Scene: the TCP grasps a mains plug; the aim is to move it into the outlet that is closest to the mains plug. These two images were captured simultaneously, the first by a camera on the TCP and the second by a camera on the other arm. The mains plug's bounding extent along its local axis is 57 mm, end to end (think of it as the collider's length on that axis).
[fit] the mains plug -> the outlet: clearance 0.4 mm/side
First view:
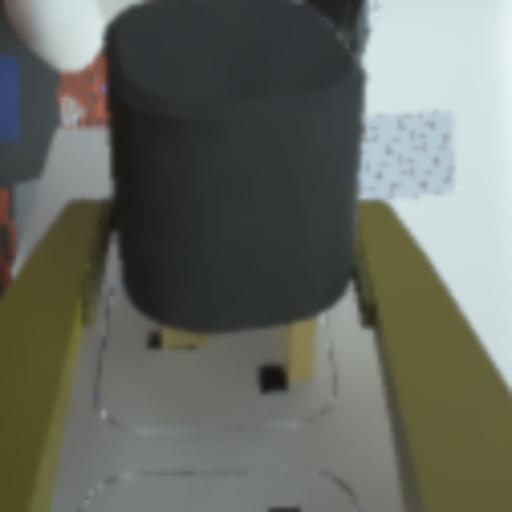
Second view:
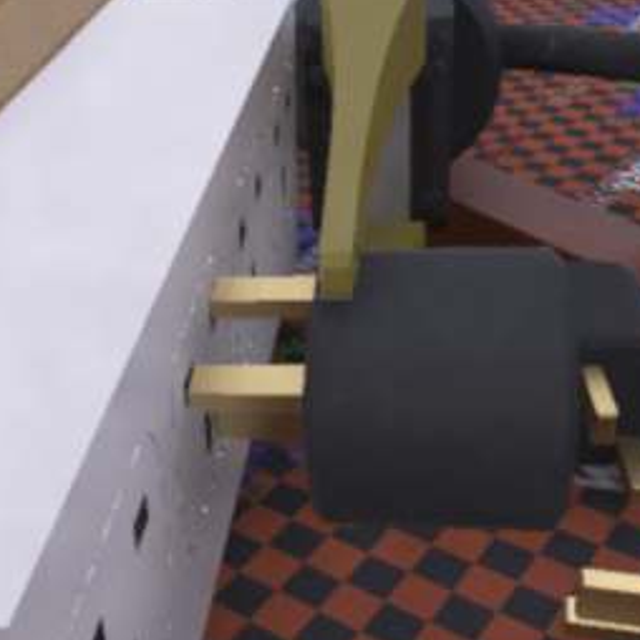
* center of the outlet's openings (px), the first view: (215, 338)
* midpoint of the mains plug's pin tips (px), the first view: (227, 336)
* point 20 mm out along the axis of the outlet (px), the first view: (208, 248)
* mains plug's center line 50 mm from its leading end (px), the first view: (227, 80)
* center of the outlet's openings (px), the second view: (205, 395)
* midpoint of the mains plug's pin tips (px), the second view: (209, 383)
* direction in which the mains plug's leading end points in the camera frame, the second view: [-0.98, -0.01, 0.19]
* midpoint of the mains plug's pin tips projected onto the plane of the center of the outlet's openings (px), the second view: (205, 383)
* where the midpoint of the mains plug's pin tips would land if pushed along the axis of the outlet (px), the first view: (227, 339)

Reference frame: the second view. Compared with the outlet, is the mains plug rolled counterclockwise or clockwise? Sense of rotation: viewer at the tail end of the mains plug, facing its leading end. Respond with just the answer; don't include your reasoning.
counterclockwise

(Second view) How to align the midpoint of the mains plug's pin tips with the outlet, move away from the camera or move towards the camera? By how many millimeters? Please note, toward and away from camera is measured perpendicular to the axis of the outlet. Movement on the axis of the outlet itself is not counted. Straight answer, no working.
away, 0.9 mm

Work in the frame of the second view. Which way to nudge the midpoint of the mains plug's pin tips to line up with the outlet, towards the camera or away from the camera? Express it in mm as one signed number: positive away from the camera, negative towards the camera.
0.9
